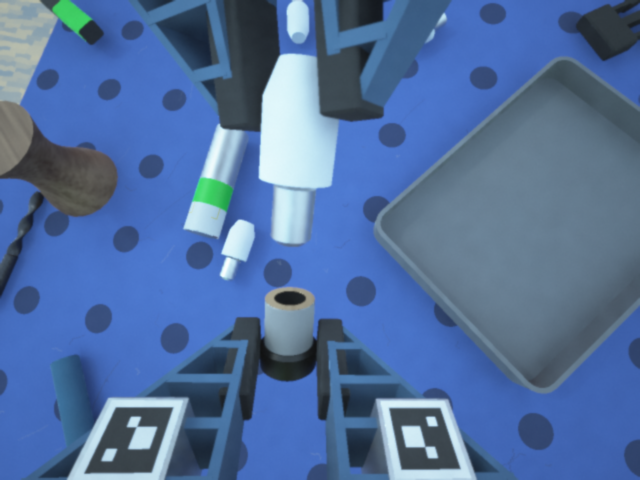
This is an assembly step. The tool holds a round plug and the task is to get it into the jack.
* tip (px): (290, 242)
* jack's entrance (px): (290, 298)
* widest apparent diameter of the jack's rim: 32 px
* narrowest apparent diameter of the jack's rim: 15 px
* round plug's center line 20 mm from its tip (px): (298, 151)
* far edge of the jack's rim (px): (290, 290)
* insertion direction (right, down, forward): [-0.05, 0.96, 0.29]
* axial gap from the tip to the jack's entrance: 24 mm
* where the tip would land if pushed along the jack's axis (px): (287, 333)
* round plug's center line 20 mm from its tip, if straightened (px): (293, 150)

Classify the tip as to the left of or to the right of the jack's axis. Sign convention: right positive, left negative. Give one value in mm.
0

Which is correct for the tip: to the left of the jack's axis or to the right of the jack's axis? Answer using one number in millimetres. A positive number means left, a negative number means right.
0

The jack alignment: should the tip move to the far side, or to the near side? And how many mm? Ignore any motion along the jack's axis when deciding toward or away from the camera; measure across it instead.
19 mm to the far side

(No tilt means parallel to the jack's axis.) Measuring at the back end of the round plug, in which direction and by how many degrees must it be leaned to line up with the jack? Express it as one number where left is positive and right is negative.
+3°

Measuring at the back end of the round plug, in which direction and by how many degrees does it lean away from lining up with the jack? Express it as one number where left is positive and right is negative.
-3°

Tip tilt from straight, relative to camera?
3° away from the camera.

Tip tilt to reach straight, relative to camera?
3° toward the camera.
